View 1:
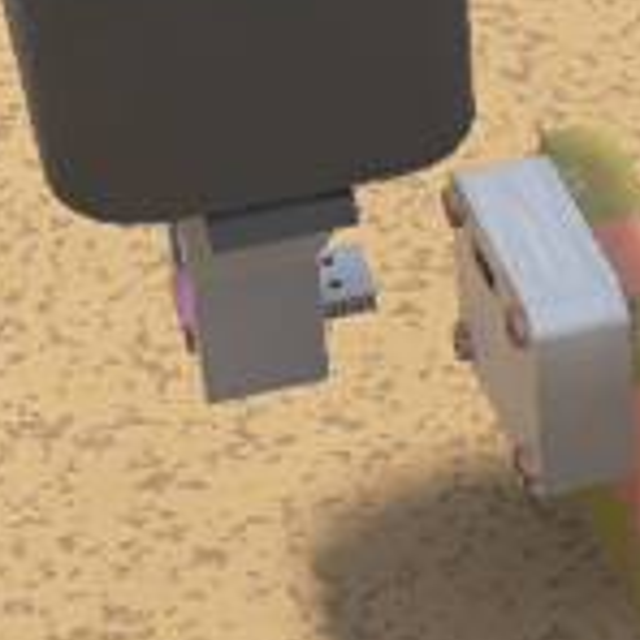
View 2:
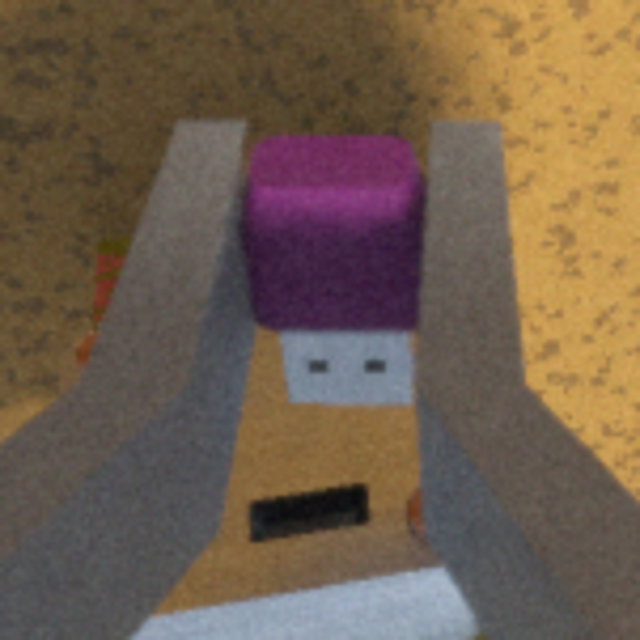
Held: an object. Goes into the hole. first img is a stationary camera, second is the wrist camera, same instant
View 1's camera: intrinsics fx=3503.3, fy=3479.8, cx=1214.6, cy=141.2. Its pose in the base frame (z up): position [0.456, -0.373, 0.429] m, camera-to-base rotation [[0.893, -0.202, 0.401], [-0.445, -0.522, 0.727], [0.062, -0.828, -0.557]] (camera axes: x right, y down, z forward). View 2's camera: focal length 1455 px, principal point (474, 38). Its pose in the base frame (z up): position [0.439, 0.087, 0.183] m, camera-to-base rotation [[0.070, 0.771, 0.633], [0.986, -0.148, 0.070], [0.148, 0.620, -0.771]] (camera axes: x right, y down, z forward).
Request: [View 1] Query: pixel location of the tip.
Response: (368, 275)
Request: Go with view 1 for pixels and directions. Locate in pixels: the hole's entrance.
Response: (483, 266)
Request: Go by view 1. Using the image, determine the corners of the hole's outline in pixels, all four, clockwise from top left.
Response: (471, 232), (494, 275), (495, 300), (473, 257)
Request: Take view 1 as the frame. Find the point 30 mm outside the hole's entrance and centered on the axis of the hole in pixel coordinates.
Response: (295, 307)
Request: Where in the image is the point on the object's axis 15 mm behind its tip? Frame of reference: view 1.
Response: (272, 294)
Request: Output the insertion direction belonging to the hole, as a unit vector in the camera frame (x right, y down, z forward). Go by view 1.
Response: [0.90, -0.20, 0.40]
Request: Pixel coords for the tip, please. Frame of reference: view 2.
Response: (352, 386)
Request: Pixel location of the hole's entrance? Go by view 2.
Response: (309, 512)
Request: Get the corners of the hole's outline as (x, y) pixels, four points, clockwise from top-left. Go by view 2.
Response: (248, 501), (366, 481), (371, 523), (249, 543)
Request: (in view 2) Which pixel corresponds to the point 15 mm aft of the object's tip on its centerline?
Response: (342, 280)
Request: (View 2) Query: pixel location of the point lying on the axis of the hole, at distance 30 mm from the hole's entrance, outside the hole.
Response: (264, 324)
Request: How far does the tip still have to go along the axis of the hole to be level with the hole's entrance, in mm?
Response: 17 mm
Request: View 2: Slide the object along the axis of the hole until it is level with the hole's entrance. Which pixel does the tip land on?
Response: (371, 486)
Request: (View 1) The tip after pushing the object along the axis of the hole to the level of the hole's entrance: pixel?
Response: (472, 252)
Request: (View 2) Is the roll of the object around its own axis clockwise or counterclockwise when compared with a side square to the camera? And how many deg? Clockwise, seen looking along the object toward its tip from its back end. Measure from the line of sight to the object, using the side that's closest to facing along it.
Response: 9° clockwise
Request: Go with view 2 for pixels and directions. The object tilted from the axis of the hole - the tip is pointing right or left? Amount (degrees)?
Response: 3° left
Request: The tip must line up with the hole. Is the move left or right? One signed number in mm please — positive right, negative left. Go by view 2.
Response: -7
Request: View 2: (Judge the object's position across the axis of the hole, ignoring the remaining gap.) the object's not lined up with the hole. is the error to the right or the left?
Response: to the right
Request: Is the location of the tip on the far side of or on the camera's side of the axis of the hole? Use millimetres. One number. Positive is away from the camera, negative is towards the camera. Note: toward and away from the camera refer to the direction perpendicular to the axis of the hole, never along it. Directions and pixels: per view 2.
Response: +1
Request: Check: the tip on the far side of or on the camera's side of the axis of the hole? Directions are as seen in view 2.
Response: far side
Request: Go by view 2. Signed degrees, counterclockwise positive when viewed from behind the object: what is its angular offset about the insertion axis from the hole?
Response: -9
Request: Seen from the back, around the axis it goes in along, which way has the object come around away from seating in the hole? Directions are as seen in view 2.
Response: Clockwise
